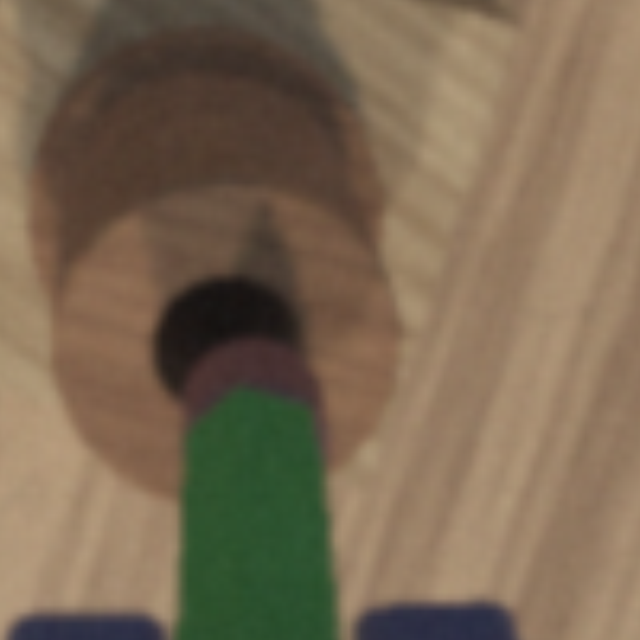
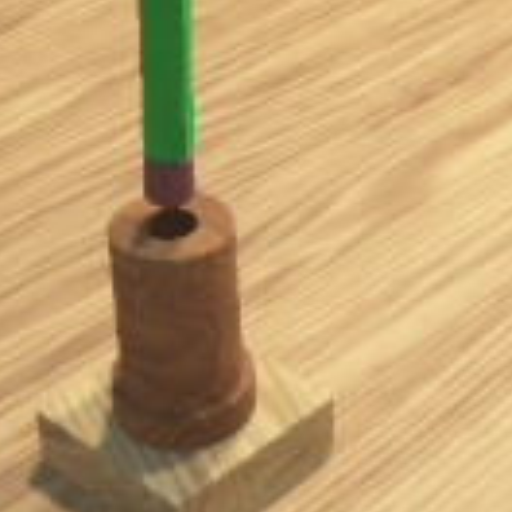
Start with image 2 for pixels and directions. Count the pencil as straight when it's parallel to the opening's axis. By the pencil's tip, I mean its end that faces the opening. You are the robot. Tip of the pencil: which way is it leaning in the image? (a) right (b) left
b
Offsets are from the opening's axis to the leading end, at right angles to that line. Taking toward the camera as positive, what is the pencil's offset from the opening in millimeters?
-2.8 mm
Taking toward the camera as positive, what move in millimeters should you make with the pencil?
2.8 mm
